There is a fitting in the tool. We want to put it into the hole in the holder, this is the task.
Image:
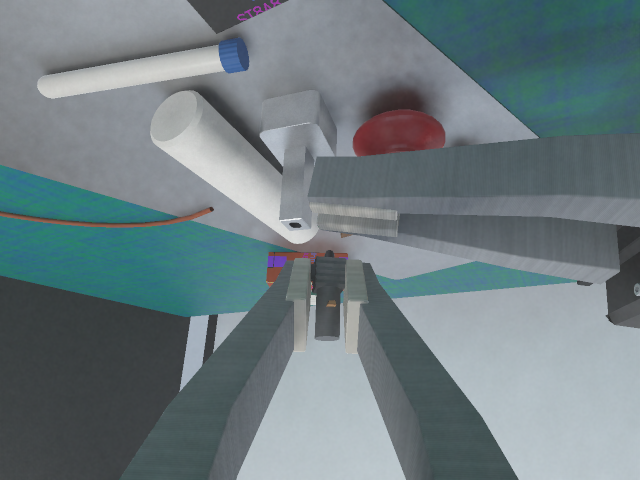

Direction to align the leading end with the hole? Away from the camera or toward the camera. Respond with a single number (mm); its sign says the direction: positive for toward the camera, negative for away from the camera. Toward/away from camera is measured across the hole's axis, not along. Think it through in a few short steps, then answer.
Leading end at (329, 251), hole at (295, 225)
Gap along the axis ≈ 16.4 mm
Pushed straight in, it lands at (330, 217)
Its miss has a component of 9.4 px toward the camera
Scale that way ≈ 0.87 px/mm
Offset = 9.4 / 0.87 = 10.8 mm
=> -10.8
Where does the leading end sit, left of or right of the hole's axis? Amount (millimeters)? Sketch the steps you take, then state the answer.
Leading end at (329, 251), hole at (295, 225)
Gap along the axis ≈ 16.4 mm
Pushed straight in, it lands at (330, 217)
Its miss has a component of 34.6 px right
Scale that way ≈ 2.15 px/mm
Offset = 34.6 / 2.15 = 16.1 mm
=> right, 16.1 mm
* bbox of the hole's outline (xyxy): [289, 222, 301, 228]
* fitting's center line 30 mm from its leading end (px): (327, 320)
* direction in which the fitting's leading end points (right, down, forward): [0.03, -0.93, 0.36]
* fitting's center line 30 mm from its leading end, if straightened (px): (327, 320)
